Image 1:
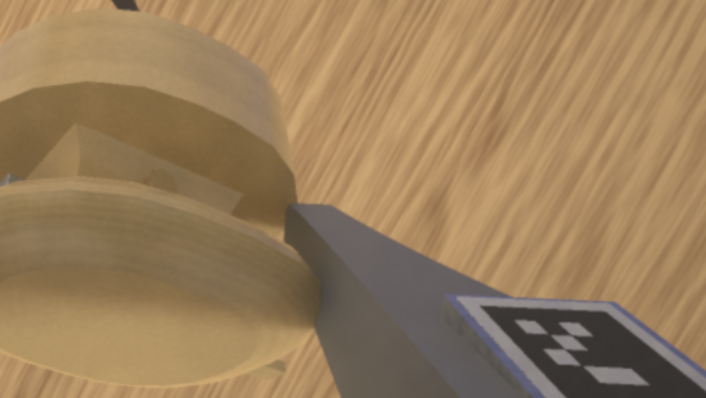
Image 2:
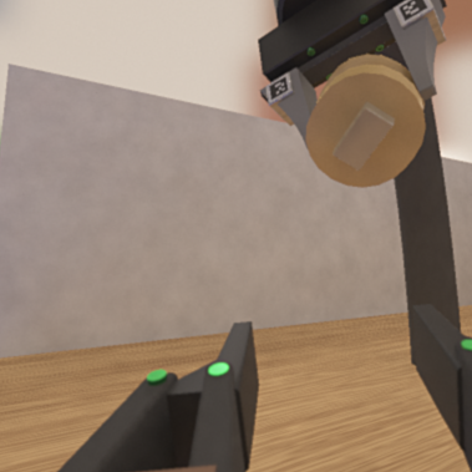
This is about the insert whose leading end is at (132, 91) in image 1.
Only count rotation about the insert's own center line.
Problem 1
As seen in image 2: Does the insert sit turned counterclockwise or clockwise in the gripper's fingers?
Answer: counterclockwise
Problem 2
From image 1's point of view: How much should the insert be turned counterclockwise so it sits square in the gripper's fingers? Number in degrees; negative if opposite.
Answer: 29
